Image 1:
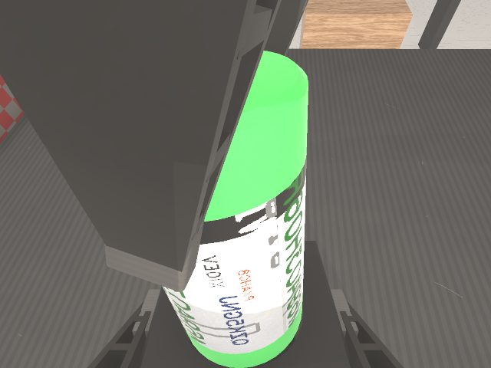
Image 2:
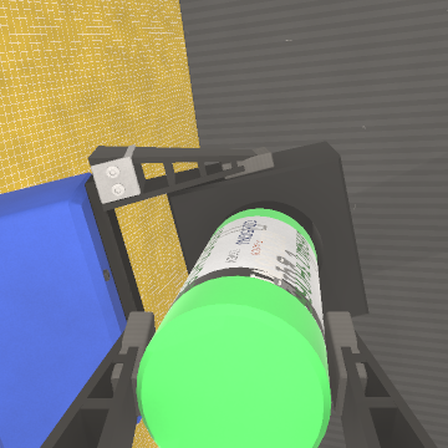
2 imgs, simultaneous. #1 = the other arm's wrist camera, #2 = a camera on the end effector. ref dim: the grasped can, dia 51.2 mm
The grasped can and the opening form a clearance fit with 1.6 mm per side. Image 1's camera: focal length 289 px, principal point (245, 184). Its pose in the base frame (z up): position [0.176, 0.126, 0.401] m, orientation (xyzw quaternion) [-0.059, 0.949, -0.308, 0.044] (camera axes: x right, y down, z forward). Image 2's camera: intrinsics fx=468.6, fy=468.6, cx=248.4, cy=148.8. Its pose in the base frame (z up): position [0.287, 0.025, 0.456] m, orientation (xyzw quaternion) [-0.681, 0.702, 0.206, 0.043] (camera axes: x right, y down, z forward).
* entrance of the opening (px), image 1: (242, 304)
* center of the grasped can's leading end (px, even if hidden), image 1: (242, 304)
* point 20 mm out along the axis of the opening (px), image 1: (242, 275)
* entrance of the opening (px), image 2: (266, 255)
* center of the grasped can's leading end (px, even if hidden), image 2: (261, 261)
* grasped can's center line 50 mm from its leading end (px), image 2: (250, 311)
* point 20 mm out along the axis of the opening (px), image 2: (269, 275)
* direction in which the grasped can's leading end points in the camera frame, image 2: [0.11, -0.13, 0.99]
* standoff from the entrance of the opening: 3.8 mm
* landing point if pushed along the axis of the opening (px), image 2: (261, 257)
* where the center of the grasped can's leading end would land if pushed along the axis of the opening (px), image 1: (243, 309)
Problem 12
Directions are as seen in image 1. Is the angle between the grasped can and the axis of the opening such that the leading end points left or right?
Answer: right
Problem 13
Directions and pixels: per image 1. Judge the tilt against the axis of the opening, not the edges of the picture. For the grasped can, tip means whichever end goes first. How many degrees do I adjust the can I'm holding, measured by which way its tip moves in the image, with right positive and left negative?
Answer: -6°
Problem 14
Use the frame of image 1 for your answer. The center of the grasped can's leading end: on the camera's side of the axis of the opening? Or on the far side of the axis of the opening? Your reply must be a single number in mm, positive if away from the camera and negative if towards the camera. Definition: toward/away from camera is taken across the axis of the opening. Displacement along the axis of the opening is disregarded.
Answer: -2.6
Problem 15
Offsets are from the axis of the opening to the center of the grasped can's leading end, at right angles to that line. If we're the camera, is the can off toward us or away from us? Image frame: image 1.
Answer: toward us
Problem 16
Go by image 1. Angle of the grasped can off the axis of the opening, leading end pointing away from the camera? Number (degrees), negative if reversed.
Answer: 6
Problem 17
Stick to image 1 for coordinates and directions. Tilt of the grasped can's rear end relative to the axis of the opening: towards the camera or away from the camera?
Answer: towards
